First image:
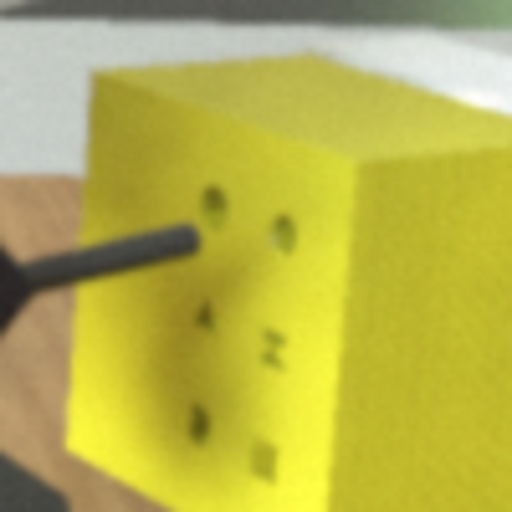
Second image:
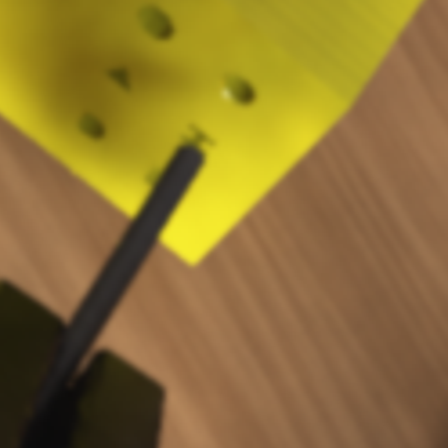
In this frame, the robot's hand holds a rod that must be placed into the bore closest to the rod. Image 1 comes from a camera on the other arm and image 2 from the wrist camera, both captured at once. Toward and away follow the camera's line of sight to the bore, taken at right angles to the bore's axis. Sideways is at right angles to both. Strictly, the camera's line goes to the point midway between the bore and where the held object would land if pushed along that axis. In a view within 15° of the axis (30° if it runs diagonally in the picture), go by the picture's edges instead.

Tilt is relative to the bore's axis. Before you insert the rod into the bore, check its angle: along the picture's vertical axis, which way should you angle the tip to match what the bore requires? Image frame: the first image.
Down

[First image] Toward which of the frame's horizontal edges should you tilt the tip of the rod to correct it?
Toward the bottom edge

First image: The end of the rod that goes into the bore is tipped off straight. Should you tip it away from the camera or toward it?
toward

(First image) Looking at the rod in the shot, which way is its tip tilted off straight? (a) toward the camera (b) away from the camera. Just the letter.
b
